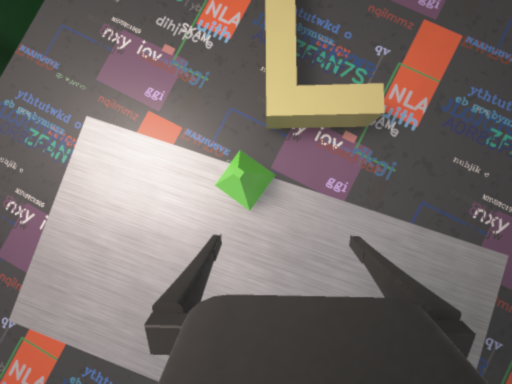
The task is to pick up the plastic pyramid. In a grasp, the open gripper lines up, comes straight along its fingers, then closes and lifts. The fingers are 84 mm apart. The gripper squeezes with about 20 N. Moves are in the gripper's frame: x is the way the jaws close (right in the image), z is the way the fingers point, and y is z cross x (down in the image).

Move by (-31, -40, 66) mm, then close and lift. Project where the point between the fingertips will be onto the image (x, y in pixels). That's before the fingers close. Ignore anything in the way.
(245, 164)

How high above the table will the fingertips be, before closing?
35 mm

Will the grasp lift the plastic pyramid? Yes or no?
No

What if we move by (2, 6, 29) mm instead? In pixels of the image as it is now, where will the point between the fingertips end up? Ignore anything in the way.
(283, 228)

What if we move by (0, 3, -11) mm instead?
(286, 252)

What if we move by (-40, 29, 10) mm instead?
(229, 267)

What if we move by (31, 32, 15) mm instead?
(322, 267)
